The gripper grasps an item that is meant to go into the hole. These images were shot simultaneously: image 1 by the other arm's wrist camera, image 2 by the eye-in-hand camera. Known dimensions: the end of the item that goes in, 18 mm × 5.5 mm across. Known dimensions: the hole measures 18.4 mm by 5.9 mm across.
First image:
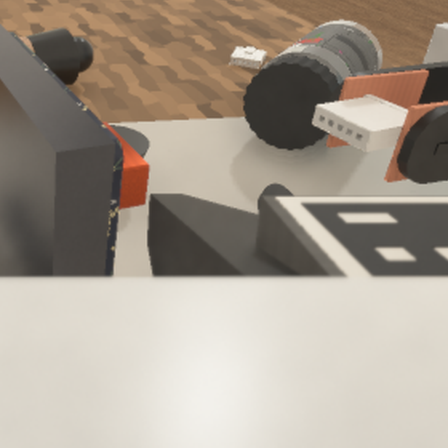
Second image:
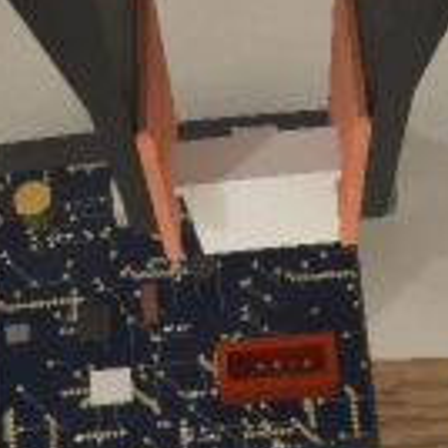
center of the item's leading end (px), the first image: (339, 127)
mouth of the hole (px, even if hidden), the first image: (124, 161)
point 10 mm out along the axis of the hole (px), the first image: (164, 155)
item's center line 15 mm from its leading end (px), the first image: (381, 119)
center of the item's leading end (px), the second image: (271, 229)
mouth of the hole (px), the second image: (276, 362)
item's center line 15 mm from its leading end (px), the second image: (259, 177)
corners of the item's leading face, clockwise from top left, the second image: (203, 218), (336, 205), (340, 241), (205, 255)
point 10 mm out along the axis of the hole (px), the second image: (275, 345)
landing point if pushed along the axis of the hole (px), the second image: (277, 362)
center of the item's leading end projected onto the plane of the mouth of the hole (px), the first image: (124, 161)
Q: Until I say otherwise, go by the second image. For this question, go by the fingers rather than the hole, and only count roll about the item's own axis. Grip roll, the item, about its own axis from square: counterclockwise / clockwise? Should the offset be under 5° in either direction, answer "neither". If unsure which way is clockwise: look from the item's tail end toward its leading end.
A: neither
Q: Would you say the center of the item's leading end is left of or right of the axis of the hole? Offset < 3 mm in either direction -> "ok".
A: ok
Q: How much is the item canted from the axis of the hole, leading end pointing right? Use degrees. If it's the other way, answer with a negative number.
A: 4.2
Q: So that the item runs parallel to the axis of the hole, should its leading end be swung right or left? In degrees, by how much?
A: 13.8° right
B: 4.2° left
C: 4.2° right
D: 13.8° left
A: B
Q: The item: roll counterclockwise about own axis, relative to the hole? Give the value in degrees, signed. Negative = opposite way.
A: -1.2
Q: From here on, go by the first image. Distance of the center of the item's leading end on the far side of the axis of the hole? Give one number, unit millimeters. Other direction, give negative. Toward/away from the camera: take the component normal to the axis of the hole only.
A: -0.1
